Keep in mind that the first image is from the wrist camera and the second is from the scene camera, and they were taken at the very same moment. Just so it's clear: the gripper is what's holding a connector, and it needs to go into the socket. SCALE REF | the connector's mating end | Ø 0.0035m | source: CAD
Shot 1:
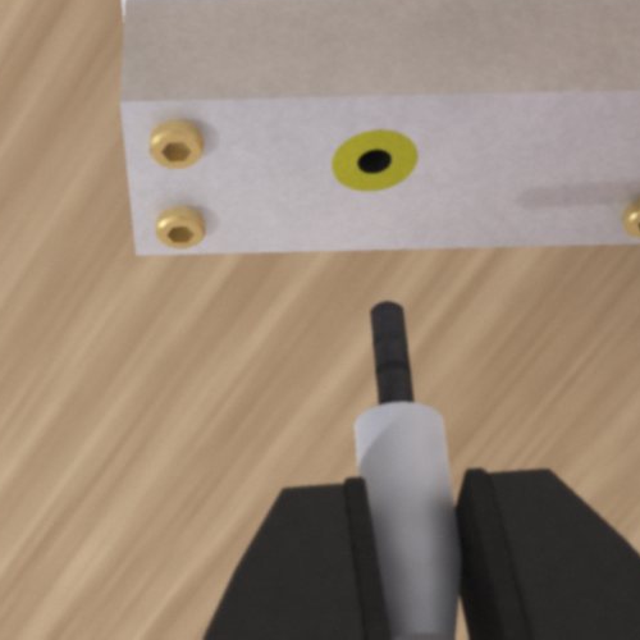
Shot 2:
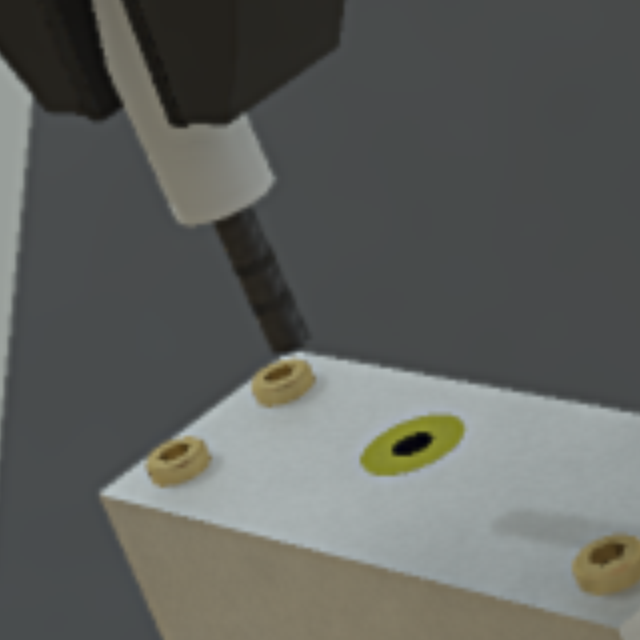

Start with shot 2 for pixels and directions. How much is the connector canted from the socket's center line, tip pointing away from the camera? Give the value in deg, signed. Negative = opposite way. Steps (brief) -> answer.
If it were straight, the connector would be seen about 66° from end-on
It's seen about 69° from end-on
Its back end leans 69 - 66 = 3° farther from the camera, so its tip points closer to the camera
So: -3

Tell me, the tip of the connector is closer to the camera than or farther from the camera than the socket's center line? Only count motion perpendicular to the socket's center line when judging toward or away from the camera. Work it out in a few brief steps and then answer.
Shot 2: tip at [293, 348], socket at [412, 444]
Shot 1: tip at [386, 307], socket at [374, 161]
Let g be the gap along the axis, d the offset away from shot 2's camera, and s the offset to the right in shot 2
s ≈ -6.1 mm
In shot 2 it looks 10.8 mm out along the axis: 0.9 g + 0.44 d + 0.01 s = 10.8
In shot 1 it looks 15.3 mm out along the axis: 0.71 g - 0.51 d - 0.48 s = 15.3
Solving: g = 14.2 mm, d = -4.4 mm
So: closer

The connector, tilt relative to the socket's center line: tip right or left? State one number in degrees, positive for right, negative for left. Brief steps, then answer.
Tip at [293, 348]
20 mm back along its center line: [195, 132]
If it were straight, that would be at [204, 132]
The difference has a component of 8.6 px left
At about 12.69 px/mm, that's 8.6 / 12.69 = 0.7 mm
Its back end leans asin(0.7 / 20) = 2° that way, so its tip points right
So: 2

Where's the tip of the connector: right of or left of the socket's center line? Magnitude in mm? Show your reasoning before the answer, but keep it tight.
Tip at [293, 348], socket at [412, 444]
Gap along the axis ≈ 14.2 mm
Pushed straight in, it lands at [353, 494]
Its miss has a component of 73.6 px left
Scale that way ≈ 12.07 px/mm
Offset = 73.6 / 12.07 = 6.1 mm
So: left, 6.1 mm
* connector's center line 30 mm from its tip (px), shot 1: [415, 588]
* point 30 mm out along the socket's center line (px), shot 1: [417, 399]
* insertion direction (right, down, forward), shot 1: [-0.02, -0.78, 0.63]
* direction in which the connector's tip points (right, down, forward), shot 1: [0.03, -0.78, 0.62]
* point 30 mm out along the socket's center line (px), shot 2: [286, 131]
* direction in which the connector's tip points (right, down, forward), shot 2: [0.39, 0.87, 0.29]
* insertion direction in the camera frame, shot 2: [0.35, 0.88, 0.33]
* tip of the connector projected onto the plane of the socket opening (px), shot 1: [369, 208]

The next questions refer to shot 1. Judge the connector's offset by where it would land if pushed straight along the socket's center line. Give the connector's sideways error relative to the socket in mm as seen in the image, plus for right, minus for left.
-1.4 mm
